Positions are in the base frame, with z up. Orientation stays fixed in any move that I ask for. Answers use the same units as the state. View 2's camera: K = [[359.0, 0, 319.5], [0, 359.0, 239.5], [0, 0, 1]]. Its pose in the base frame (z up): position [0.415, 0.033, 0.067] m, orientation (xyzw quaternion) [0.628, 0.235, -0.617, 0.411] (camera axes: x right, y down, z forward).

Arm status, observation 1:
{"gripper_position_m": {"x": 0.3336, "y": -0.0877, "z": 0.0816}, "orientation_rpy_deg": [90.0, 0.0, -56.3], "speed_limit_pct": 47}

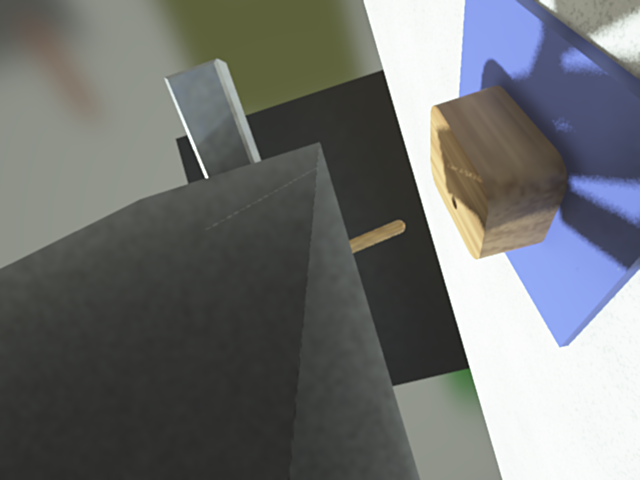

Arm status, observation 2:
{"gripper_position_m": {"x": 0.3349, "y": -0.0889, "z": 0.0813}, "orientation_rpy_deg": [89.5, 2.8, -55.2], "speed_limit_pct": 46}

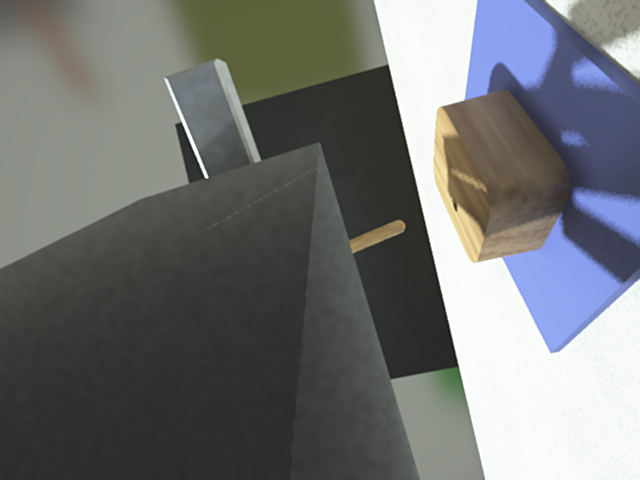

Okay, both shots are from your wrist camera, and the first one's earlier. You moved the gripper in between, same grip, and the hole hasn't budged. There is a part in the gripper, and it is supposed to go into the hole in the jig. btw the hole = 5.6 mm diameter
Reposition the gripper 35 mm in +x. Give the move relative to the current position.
{"x": 0.0350, "y": 0.0000, "z": 0.0000}
